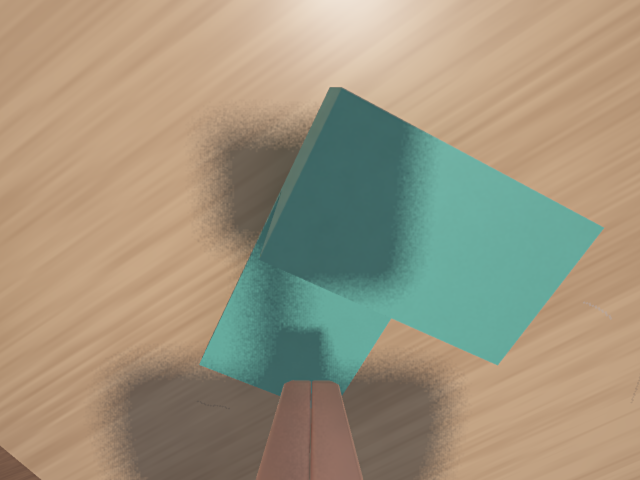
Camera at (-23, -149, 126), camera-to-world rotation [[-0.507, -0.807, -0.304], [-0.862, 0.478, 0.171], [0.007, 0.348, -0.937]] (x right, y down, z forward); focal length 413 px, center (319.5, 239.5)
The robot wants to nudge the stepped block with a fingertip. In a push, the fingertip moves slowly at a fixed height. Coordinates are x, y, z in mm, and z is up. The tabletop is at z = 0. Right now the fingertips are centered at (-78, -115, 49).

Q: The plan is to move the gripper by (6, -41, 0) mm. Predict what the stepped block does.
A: It slides, and turns counterclockwise by about 15° (seen from above).
